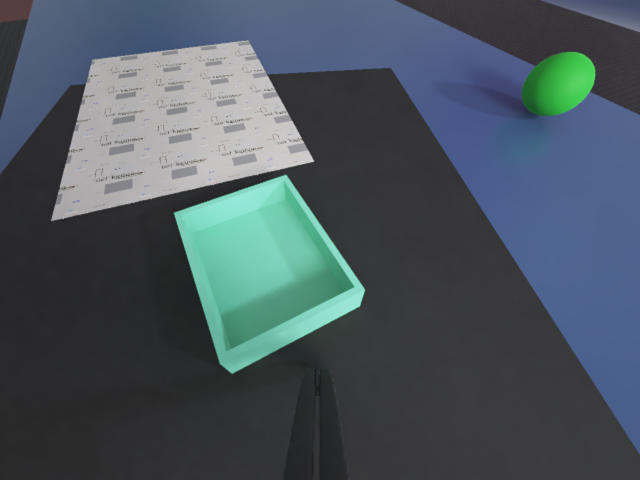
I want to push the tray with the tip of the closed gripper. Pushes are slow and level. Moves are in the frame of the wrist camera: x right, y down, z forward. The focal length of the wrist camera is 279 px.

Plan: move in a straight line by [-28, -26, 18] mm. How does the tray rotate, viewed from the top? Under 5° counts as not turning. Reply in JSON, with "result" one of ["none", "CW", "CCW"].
{"result": "CW"}

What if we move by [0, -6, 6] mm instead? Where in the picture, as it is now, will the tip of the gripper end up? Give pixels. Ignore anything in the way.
[318, 356]

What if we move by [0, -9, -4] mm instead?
[317, 357]
